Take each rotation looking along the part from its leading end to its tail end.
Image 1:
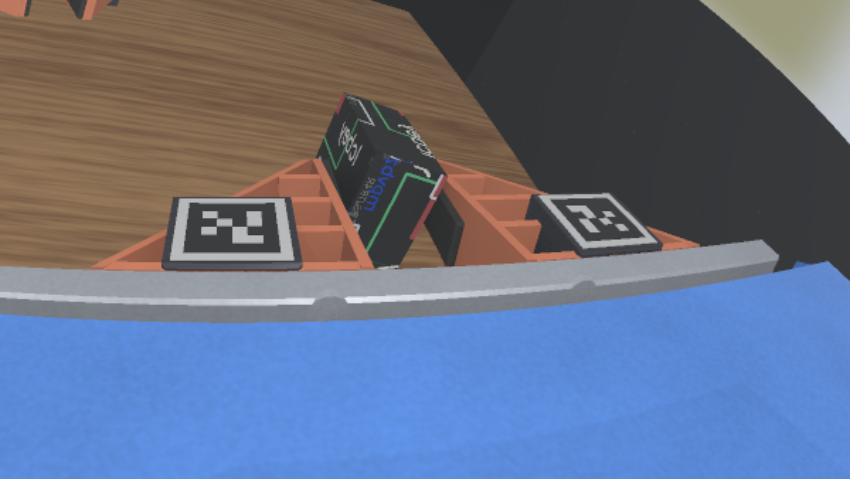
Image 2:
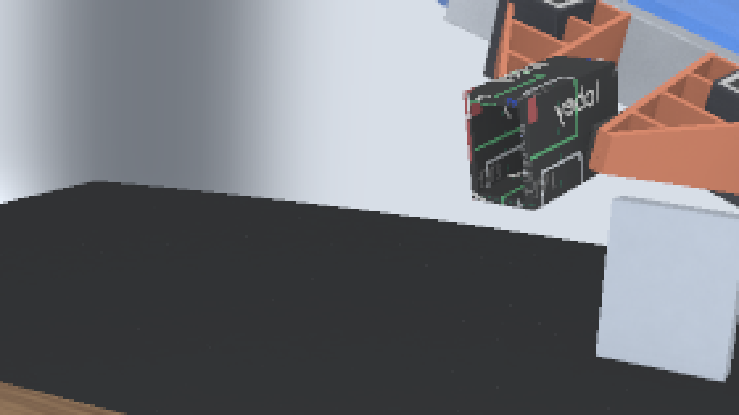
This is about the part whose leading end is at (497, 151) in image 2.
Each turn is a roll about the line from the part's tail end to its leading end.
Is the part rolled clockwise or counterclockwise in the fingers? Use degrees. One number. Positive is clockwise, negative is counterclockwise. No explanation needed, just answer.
-18
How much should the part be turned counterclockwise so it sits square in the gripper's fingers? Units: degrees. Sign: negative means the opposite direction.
-18
